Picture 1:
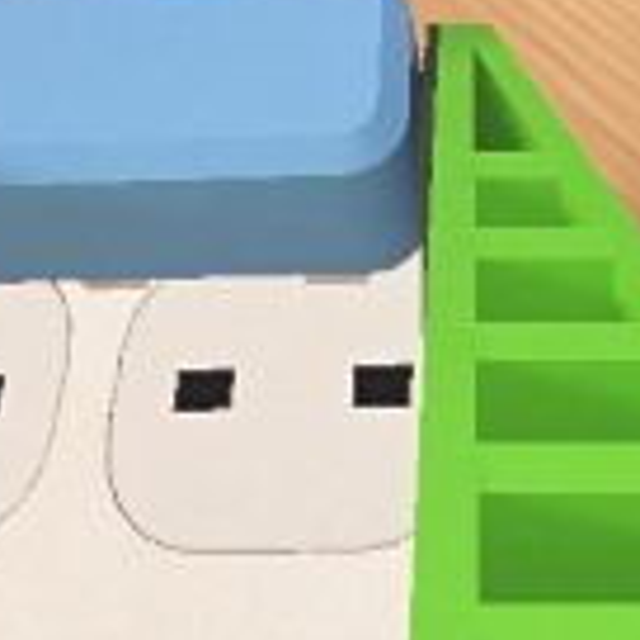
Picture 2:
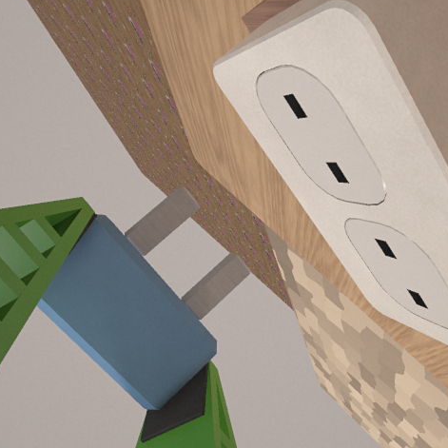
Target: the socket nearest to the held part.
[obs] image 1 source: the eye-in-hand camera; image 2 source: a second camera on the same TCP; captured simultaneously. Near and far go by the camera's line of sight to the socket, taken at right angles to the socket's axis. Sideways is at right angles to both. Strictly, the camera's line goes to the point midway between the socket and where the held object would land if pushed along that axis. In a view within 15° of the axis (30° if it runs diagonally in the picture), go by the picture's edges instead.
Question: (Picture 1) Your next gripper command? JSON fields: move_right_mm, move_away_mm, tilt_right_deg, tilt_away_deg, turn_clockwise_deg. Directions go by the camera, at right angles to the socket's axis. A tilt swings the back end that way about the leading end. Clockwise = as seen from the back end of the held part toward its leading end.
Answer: {"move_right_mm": -0.2, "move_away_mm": 0.1, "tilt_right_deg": 0, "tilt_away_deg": 0, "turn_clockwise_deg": 0}
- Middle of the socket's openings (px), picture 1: (293, 387)
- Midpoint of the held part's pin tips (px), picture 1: (230, 269)
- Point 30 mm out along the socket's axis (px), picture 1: (240, 293)
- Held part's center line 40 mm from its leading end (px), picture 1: (120, 61)
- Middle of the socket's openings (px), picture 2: (317, 140)
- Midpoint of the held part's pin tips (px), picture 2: (217, 230)
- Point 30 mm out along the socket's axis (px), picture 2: (235, 214)
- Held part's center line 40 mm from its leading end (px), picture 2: (89, 344)
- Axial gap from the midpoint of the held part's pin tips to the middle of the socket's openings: 36 mm
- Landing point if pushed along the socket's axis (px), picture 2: (316, 139)
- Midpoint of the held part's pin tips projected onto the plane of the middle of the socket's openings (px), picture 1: (295, 387)
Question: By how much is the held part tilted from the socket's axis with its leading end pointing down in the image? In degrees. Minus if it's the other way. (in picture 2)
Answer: 1
